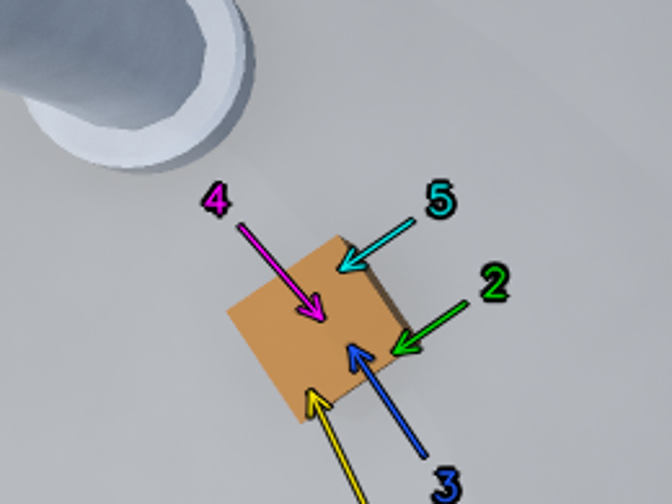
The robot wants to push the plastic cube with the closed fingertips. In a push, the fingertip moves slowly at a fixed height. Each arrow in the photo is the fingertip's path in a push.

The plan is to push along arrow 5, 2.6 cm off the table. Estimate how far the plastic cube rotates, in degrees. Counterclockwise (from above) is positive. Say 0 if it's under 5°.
25
